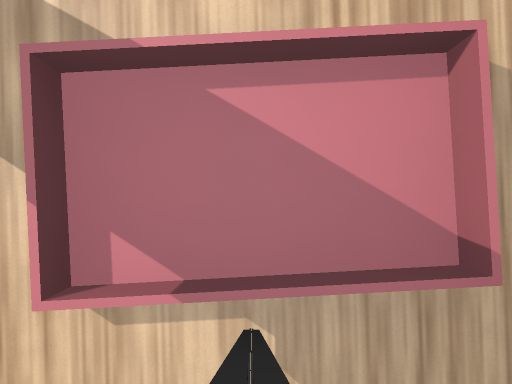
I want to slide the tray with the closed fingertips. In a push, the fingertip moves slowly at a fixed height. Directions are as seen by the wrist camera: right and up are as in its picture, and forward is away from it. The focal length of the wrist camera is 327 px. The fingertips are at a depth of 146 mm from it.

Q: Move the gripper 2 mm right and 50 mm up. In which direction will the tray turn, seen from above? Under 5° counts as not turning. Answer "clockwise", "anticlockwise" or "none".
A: none

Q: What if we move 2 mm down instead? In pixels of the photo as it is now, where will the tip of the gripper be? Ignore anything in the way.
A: [251, 347]

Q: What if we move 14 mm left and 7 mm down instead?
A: [220, 359]

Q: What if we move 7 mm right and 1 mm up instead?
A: [266, 342]

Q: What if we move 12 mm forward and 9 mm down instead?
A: [251, 350]

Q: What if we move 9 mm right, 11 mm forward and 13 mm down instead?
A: [269, 359]
